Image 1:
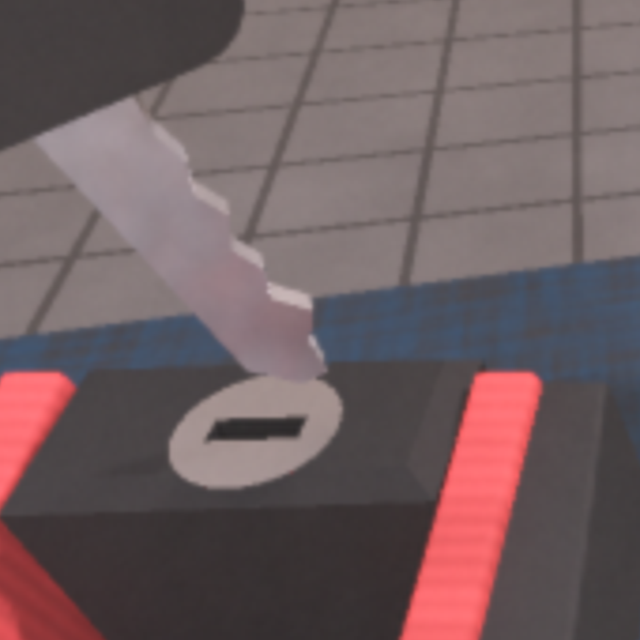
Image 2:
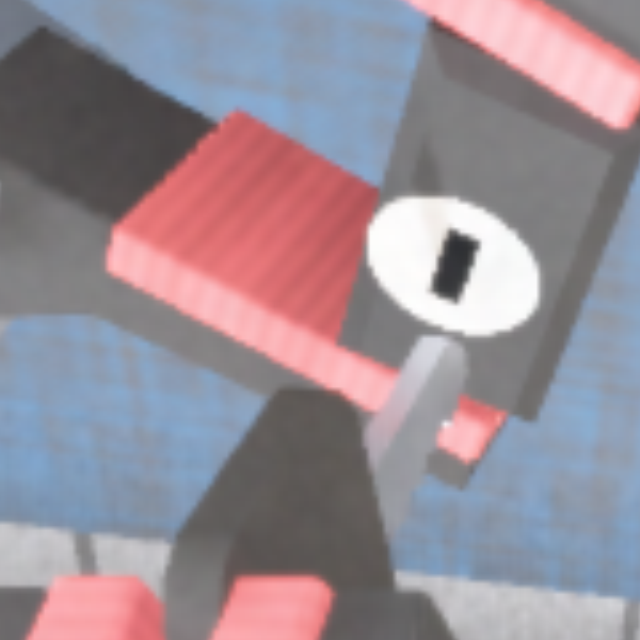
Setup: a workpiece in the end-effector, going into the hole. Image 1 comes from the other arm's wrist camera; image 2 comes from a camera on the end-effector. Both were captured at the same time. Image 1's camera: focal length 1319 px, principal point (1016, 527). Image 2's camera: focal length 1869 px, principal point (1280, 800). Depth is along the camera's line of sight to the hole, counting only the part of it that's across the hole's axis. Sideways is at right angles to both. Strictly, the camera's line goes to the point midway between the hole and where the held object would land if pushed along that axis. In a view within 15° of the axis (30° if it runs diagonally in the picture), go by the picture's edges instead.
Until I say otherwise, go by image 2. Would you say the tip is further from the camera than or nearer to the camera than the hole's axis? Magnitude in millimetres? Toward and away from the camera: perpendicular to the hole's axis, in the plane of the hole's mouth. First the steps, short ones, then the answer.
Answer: Image 2: tip at (452, 358), hole at (454, 266)
Image 1: tip at (313, 370), hole at (256, 429)
Let g be the gap along the axis, d the offset away from image 2's camera, and s the offset to the right in image 2
s ≈ 2.3 mm
In image 2 it looks 6.8 mm out along the axis: 0.66 g + 0.76 d - 0.01 s = 6.8
In image 1 it looks 2.4 mm out along the axis: 0.8 g - 0.37 d + 0.47 s = 2.4
Solving: g = 4.1 mm, d = 5.4 mm
Answer: Further, 5.4 mm
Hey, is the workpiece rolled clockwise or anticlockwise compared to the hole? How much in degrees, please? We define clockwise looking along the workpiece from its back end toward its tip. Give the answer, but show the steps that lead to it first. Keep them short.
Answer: Across its tip, its midline runs from (439, 357) to (466, 359)
Matched to the hole, that would run from (439, 352) to (466, 363)
So it's rolled about 24° anticlockwise
Answer: Anticlockwise, 24 deg
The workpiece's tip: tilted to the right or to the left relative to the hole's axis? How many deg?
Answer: Right, 4 deg
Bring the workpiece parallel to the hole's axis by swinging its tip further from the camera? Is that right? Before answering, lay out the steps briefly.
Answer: Tip at (452, 358)
30 mm back along its center line: (337, 568)
If it were straight, that would be at (348, 629)
The difference has a component of 47.9 px nearer to the camera
At about 9.14 px/mm, that's 47.9 / 9.14 = 5.2 mm
Its back end leans asin(5.2 / 30) = 10° that way, so its tip points further from the camera
Answer: No
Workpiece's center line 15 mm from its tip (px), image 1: (184, 221)
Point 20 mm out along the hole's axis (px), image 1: (128, 219)
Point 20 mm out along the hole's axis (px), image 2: (387, 433)
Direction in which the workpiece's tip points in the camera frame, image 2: [-0.07, -0.66, 0.75]
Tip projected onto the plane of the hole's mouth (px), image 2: (465, 325)
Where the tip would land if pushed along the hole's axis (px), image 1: (333, 408)
